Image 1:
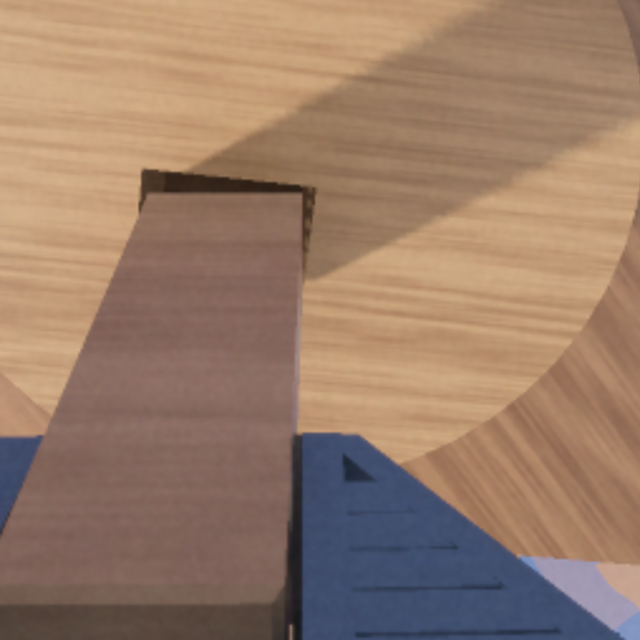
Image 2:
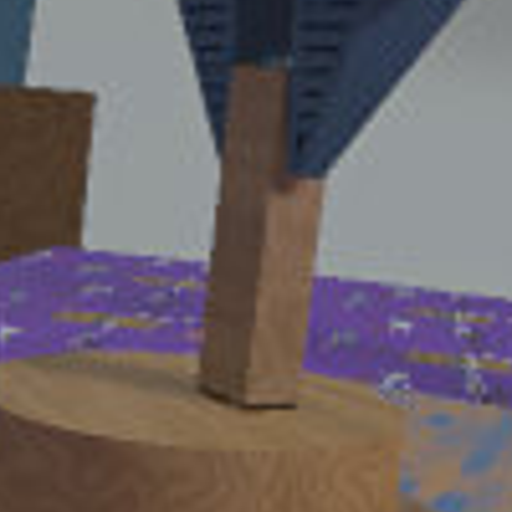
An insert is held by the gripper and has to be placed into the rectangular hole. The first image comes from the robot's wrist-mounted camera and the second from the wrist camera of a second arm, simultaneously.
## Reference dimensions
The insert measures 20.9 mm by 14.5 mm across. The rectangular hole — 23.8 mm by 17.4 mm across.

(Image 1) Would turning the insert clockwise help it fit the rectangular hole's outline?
Yes.
